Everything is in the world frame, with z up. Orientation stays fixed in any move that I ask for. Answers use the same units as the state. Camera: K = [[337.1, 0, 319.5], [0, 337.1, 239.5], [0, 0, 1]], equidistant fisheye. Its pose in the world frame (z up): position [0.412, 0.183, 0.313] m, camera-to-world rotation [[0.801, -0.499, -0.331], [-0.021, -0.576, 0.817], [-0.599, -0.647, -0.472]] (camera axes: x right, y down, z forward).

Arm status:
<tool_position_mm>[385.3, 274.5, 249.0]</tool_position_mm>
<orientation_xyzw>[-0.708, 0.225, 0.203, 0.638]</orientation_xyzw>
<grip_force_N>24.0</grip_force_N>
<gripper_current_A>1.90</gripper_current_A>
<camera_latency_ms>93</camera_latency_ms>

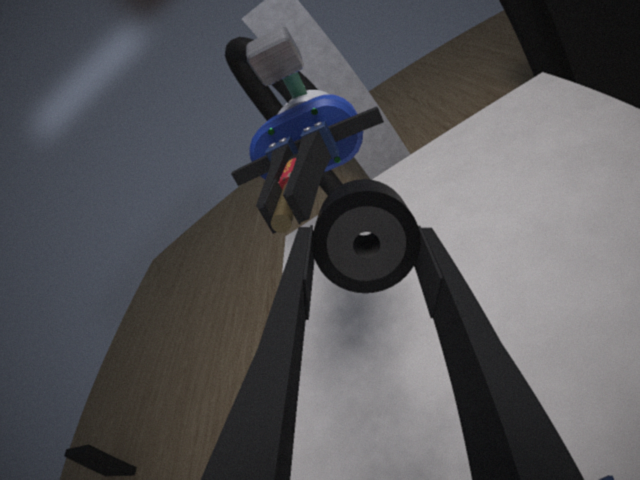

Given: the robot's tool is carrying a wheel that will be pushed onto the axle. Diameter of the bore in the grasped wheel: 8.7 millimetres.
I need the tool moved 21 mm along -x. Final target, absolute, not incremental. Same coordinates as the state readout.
[364.3, 274.5, 249.0]
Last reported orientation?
[-0.708, 0.225, 0.203, 0.638]
